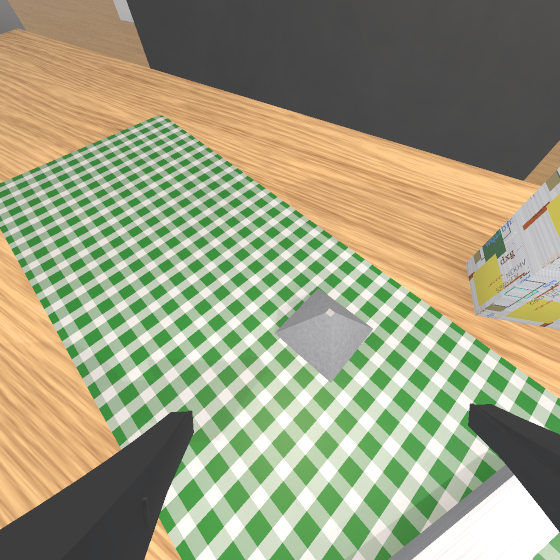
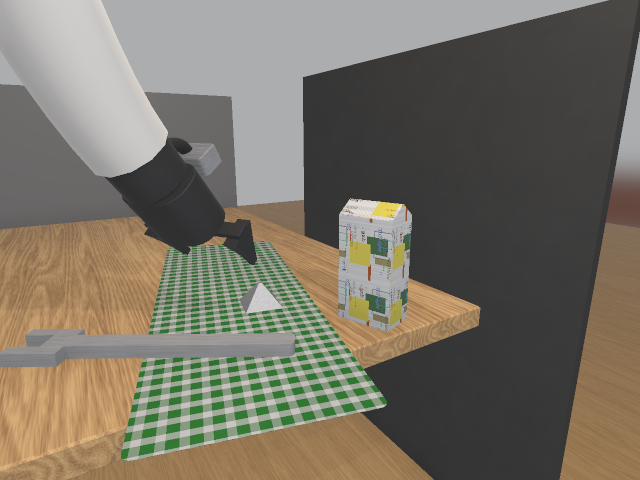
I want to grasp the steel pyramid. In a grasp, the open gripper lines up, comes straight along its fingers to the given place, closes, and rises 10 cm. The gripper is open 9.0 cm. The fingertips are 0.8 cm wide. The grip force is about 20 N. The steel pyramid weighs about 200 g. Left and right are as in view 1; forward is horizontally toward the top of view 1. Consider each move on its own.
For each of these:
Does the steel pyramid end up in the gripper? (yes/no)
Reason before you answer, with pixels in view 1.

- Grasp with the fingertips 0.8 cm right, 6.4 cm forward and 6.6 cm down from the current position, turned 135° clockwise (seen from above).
Open fingertips: (270, 369) and (359, 276)
Their height above the table: 1.4 cm
Way in: clear.
The fingers overlap it by 0.8 cm from their tips.
They meet a corner or a slope.
That's too steep for friction to hold.
Answer: no

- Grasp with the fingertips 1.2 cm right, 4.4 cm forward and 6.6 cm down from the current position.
Open fingertips: (254, 350) and (400, 346)
Their height above the table: 1.4 cm
Way in: clear.
The fingers overlap it by 0.2 cm from their tips.
They meet a corner or a slope.
That's too steep for friction to hold.
Answer: no
